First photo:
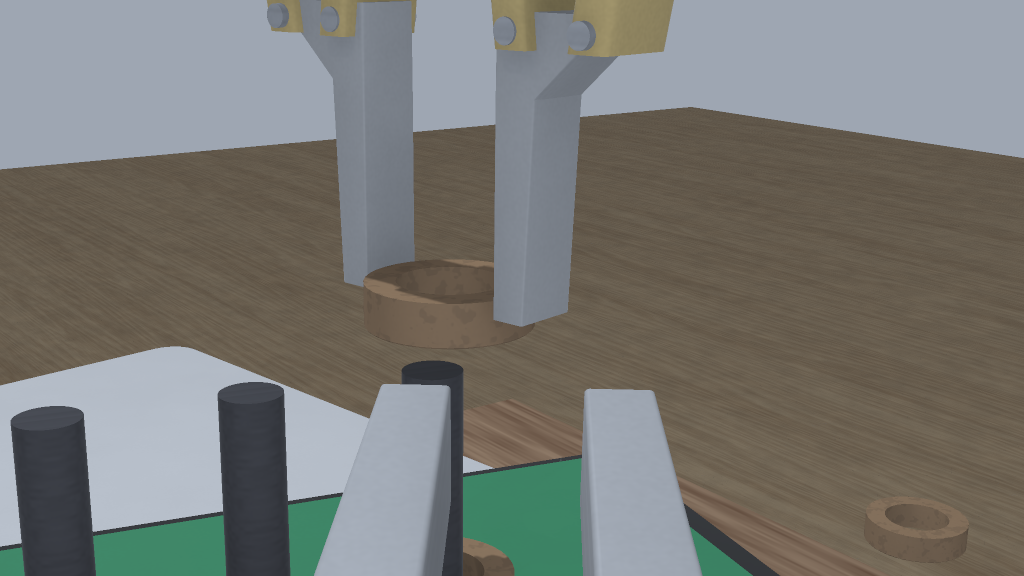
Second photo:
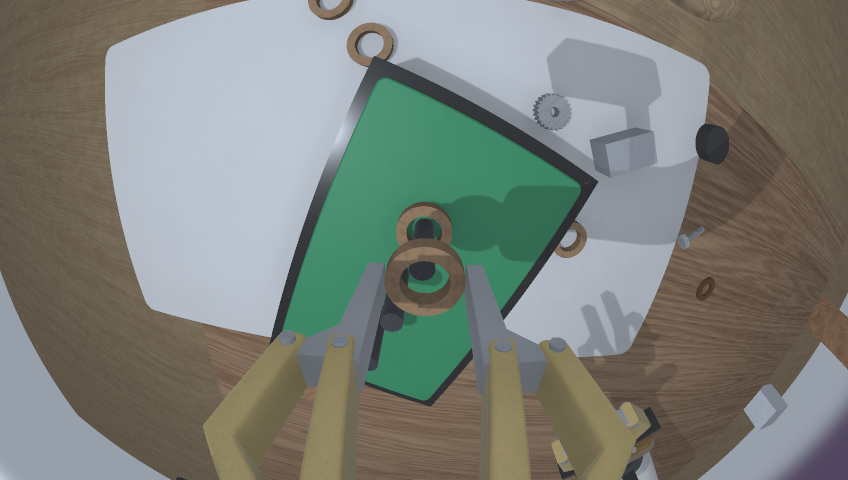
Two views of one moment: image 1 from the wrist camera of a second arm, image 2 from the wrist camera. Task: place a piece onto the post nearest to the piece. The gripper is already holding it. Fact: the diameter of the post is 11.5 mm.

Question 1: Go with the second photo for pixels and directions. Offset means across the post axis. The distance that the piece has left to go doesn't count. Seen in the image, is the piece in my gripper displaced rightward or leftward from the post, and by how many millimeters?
Rightward, 1.3 mm
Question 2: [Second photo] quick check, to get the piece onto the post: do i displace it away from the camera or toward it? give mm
away from the camera, 3.2 mm
